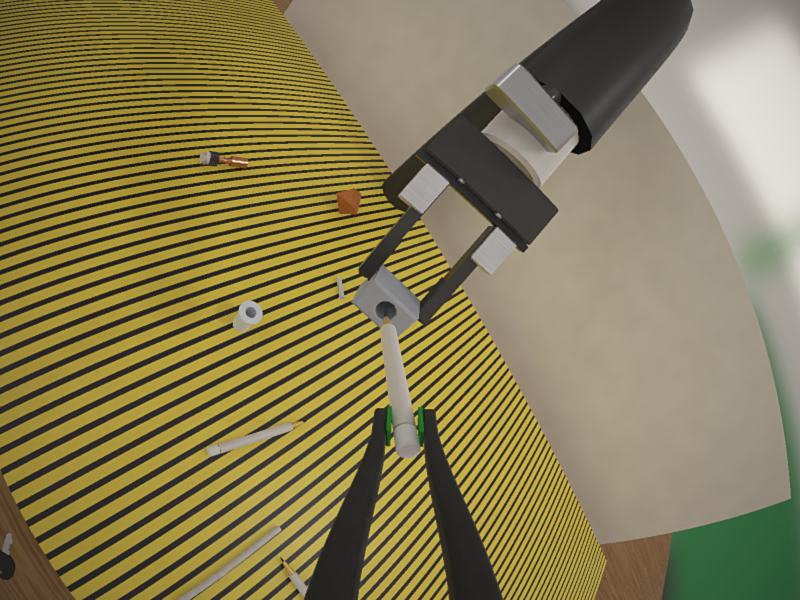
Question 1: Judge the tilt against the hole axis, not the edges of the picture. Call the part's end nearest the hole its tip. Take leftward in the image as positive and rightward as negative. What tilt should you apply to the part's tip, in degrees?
-11°
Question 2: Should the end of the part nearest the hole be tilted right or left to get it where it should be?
right
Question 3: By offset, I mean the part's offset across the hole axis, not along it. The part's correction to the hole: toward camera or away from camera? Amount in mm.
Away from camera, 2.5 mm.
